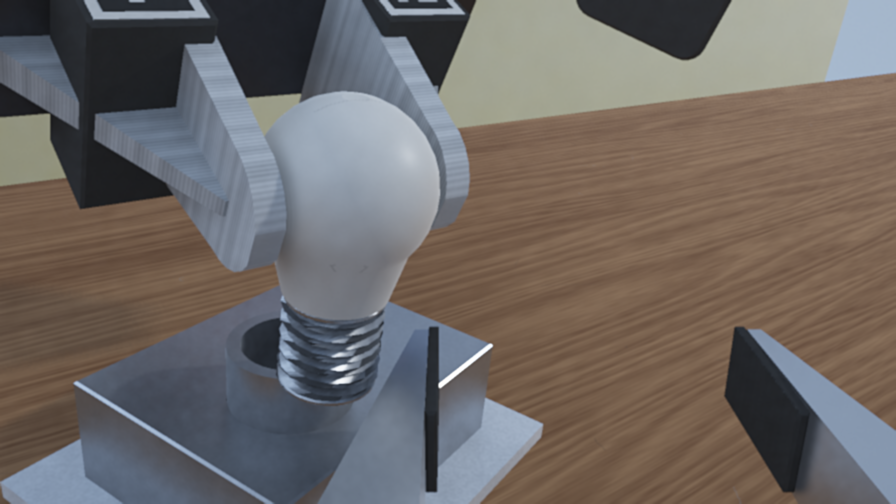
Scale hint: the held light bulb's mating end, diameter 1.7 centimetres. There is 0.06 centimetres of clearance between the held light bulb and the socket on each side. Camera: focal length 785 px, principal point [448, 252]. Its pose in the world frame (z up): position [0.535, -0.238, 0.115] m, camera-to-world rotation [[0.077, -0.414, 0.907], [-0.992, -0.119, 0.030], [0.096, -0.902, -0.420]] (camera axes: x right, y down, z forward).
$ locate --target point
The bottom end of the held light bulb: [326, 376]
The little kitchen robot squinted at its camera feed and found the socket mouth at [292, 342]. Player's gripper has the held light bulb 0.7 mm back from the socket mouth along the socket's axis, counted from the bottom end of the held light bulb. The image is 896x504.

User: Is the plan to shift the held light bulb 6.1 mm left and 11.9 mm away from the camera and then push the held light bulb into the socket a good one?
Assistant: No. Swing the held light bulb's upper end 3 degrees left and 3 degrees away from the camera, pivoting on its bottom. Then make that move, and guide it straight in.
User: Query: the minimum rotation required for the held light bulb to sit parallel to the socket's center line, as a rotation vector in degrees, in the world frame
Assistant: [-4, 2, 0]
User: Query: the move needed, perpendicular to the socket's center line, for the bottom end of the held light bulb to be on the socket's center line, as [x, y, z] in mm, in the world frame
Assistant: [10.3, 8.6, 0.0]
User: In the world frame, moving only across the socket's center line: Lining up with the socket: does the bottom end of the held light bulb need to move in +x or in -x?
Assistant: +x
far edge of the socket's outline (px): [293, 316]
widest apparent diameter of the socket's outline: 103 px
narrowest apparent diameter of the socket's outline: 54 px
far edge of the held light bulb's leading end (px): [326, 349]
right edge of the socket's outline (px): [343, 342]
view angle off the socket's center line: 58 degrees
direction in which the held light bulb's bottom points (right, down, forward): [-0.16, 0.87, 0.46]
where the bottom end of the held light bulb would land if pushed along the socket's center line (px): [326, 380]
